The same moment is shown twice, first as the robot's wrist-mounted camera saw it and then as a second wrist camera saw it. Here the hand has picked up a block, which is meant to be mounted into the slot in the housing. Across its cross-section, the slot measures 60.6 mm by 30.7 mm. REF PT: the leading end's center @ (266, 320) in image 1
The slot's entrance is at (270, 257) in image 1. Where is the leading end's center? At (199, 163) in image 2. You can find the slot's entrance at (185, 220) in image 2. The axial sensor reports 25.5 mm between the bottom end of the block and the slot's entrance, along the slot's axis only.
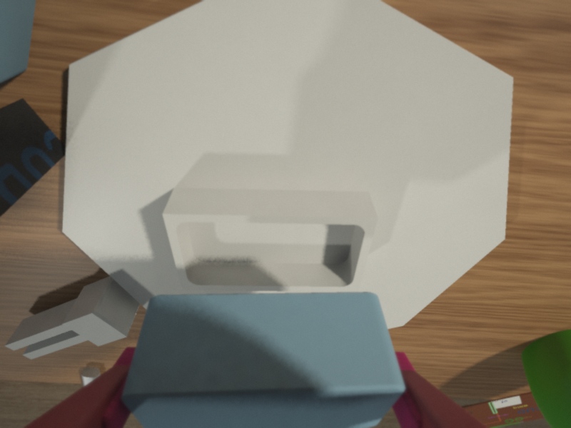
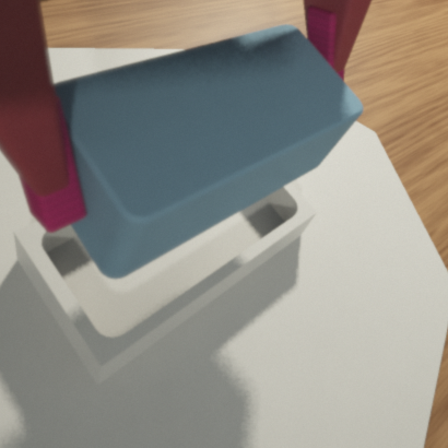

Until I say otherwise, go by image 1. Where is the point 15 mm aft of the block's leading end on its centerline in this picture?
(266, 376)
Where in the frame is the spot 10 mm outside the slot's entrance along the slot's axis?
(270, 280)
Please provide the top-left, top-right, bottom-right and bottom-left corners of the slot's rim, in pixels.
(173, 221), (366, 224), (351, 287), (188, 285)
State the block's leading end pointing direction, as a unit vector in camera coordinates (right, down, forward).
[-0.05, -0.68, 0.73]
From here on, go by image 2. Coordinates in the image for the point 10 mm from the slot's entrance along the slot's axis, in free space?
(192, 201)
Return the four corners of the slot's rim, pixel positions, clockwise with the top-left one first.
(33, 235), (238, 135), (303, 209), (107, 345)
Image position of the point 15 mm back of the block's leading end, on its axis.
(219, 124)
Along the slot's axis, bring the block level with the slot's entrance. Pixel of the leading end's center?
(180, 219)
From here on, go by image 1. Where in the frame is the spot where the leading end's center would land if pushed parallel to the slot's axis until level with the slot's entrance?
(268, 255)
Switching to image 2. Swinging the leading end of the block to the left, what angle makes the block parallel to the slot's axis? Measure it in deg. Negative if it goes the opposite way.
-5
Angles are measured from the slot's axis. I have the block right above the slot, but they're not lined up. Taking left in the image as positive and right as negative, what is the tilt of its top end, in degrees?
-5°
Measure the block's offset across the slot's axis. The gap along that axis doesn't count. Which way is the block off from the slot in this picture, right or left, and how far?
Left, 1.3 mm
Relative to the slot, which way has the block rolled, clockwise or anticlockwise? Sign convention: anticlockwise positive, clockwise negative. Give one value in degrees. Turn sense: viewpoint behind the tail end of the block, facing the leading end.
-1
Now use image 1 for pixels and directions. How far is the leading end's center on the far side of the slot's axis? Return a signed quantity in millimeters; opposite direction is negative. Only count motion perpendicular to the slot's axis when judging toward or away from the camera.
-1.0
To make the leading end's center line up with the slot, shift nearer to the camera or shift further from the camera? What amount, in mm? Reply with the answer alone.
1.0 mm further
